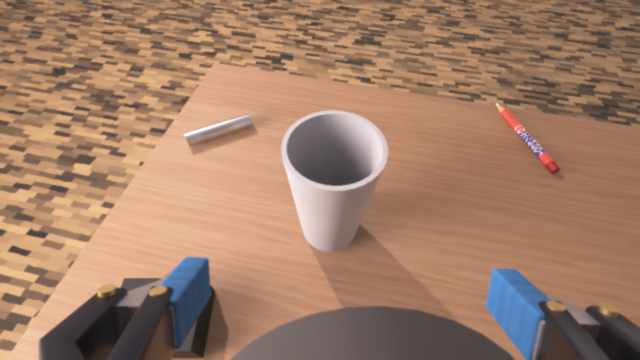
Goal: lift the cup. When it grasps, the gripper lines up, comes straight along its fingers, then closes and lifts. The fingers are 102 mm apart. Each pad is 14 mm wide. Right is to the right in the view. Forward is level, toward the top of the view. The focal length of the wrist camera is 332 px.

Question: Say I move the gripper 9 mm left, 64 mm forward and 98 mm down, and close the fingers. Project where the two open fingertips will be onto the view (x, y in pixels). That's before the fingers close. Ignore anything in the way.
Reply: (249, 239) and (391, 244)

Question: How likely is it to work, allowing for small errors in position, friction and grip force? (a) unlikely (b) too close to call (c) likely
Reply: a

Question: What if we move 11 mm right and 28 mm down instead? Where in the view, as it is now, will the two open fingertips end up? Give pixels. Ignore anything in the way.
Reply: (251, 300) and (486, 309)

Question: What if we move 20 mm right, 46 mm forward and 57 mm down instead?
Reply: (284, 235) and (457, 241)
